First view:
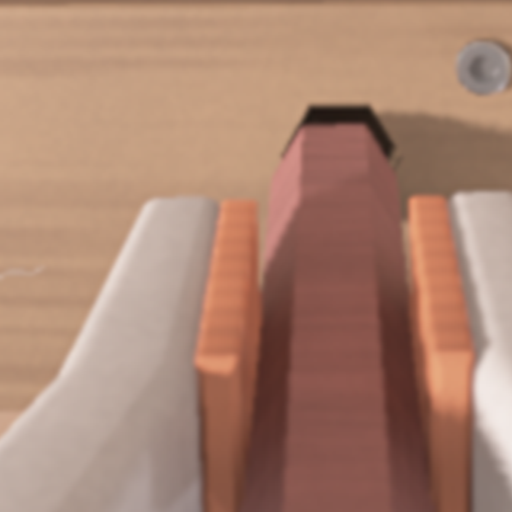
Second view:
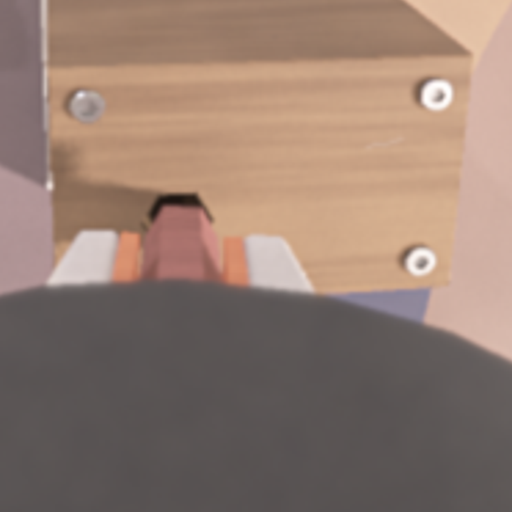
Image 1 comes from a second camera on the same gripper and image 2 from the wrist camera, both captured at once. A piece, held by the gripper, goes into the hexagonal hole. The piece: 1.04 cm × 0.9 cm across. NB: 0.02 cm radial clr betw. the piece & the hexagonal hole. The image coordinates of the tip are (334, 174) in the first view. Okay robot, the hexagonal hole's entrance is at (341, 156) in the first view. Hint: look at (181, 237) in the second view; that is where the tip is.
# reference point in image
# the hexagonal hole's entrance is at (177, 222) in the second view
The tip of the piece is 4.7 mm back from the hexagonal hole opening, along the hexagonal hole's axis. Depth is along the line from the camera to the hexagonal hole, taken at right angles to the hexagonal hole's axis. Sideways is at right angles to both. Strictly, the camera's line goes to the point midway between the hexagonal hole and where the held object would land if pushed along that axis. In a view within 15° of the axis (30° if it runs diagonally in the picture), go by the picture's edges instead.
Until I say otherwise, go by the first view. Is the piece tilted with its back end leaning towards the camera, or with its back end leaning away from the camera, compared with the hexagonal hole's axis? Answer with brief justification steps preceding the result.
Tip at (334, 174)
30 mm back along its center line: (336, 414)
If it were straight, that would be at (267, 340)
The difference has a component of 44.6 px away from the camera
At about 16.08 px/mm, that's 44.6 / 16.08 = 2.8 mm
Its back end leans asin(2.8 / 30) = 5° that way, so its tip points towards the camera
So: Away
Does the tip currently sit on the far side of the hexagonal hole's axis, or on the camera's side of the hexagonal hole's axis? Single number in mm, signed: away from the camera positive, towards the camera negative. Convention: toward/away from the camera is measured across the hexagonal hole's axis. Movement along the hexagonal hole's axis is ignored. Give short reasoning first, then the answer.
The first view: tip at (334, 174), hexagonal hole at (341, 156)
The second view: tip at (181, 237), hexagonal hole at (177, 222)
Let g be the gap along the axis, d the offset away from the first view's camera, and s the offset to the right in the first view
s ≈ 0.0 mm
In the first view it looks 1.5 mm out along the axis: 0.33 g + 0.94 d = 1.5
In the second view it looks 2.2 mm out along the axis: 0.47 g - 0.71 d - 0.52 s = 2.2
Solving: g = 4.6 mm, d = 0.0 mm
So: 0.0
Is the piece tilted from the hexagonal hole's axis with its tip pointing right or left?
Left
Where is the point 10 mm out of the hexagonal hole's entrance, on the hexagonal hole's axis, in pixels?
(325, 196)
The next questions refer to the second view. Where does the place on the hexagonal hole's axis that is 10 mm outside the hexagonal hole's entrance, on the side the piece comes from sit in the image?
(186, 255)
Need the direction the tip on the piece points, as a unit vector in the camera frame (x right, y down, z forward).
[0.01, -0.19, 0.98]
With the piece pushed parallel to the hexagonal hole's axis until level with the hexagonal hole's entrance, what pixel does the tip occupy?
(177, 222)
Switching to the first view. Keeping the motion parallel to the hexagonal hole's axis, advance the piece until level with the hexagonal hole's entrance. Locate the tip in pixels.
(341, 156)
